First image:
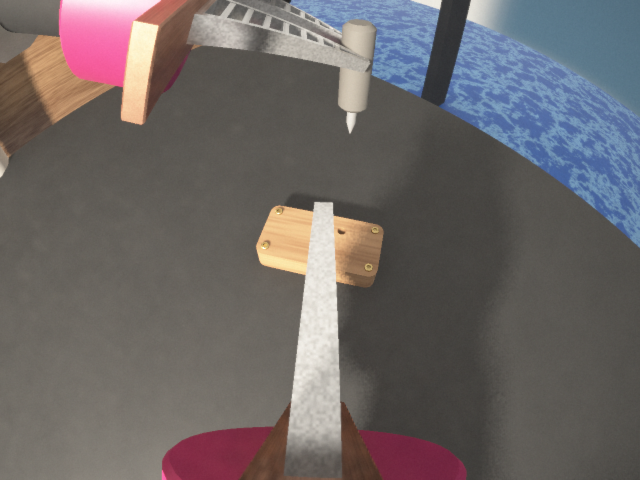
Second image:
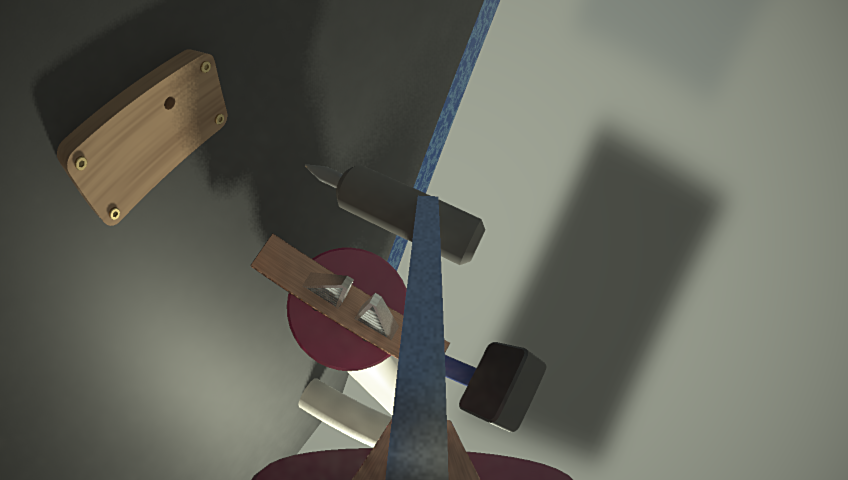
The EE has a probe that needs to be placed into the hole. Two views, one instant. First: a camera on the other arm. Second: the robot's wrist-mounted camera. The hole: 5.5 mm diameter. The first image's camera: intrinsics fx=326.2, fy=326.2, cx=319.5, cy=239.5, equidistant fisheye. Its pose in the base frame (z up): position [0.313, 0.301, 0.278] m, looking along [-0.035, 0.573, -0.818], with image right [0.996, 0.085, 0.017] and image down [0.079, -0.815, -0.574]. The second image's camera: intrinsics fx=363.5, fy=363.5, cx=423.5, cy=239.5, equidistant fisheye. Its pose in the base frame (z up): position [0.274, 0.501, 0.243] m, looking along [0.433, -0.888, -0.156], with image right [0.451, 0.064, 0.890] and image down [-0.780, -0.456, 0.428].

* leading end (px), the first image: (350, 133)
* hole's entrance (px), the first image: (341, 231)
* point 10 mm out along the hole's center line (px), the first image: (342, 221)
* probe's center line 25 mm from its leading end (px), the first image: (354, 85)
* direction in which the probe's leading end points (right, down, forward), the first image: [-0.02, 0.57, 0.82]
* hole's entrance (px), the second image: (169, 103)
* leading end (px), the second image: (305, 165)
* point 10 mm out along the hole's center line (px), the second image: (182, 108)
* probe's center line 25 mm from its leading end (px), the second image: (381, 200)
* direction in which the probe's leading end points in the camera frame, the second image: [-0.89, -0.43, 0.16]
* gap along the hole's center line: 0.0735 m
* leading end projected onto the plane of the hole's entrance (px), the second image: (167, 103)
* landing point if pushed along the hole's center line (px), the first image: (339, 229)
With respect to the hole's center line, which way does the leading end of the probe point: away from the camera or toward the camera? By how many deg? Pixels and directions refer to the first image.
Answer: 0.0°
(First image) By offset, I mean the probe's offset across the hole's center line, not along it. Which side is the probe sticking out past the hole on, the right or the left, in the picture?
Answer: left
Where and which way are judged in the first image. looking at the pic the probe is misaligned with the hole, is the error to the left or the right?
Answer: to the left
